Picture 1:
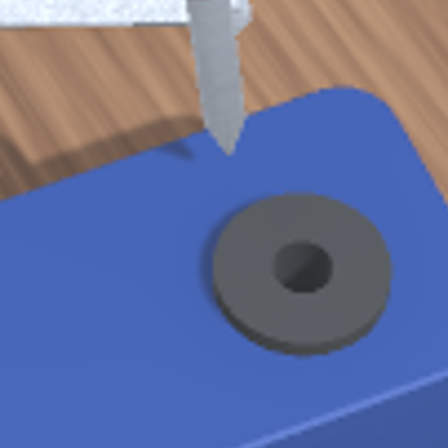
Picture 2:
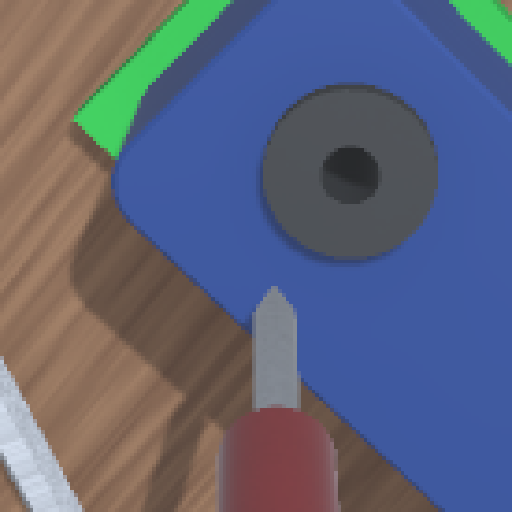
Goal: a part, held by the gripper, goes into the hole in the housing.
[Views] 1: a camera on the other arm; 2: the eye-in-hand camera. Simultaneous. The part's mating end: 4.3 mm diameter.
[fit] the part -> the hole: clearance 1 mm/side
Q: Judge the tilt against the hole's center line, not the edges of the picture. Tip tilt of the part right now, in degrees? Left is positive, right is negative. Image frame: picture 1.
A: -7°
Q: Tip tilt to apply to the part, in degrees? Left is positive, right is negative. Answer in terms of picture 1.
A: +7°
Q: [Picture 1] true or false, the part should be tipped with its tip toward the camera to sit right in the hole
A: true
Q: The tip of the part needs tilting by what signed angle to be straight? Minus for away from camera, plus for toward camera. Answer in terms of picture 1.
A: +2°
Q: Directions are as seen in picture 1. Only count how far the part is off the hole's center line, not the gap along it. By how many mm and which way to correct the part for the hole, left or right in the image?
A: 8.5 mm right
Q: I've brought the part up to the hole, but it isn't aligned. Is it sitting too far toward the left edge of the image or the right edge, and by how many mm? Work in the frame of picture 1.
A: The left edge, 8.5 mm
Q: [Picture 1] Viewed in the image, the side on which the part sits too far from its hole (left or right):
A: Left
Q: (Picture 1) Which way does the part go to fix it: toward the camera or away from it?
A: Toward the camera, 10.4 mm.
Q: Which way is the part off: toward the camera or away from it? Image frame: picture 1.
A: Away from the camera, 10.4 mm.
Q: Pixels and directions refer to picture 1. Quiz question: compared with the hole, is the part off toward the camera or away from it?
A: Away from it
